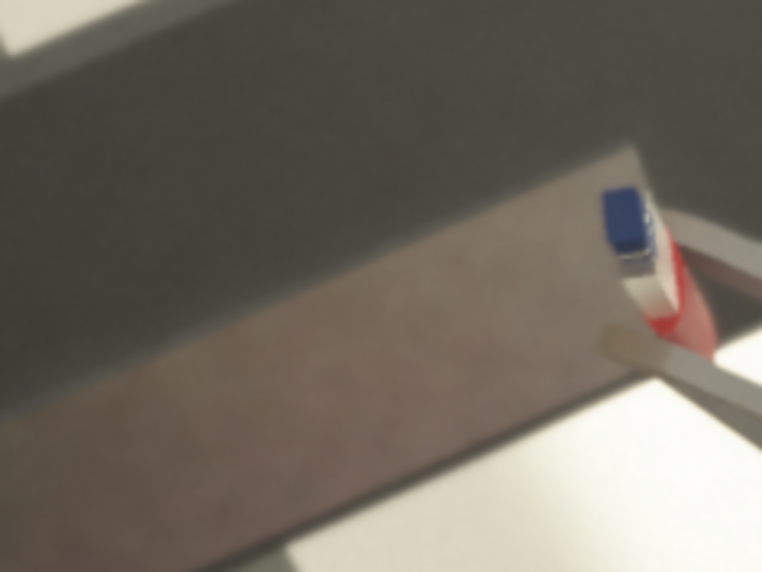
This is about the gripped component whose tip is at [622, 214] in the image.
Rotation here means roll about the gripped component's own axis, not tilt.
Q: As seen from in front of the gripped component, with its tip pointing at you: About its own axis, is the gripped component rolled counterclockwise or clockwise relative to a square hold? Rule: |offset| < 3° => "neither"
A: counterclockwise
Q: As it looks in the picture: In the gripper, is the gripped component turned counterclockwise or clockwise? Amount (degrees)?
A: 28° counterclockwise
